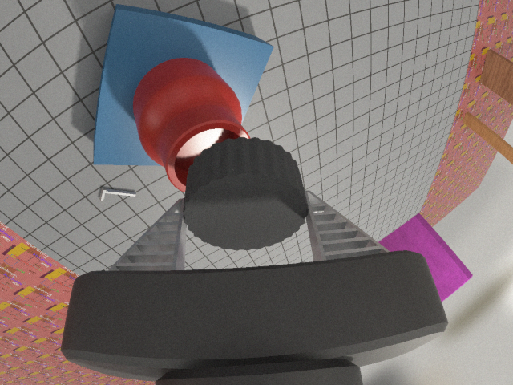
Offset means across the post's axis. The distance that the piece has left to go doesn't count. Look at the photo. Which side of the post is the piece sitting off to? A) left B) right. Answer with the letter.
B
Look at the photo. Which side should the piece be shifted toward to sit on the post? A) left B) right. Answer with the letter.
A
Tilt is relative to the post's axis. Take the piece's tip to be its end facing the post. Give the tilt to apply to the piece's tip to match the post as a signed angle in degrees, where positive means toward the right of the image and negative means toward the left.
-20°
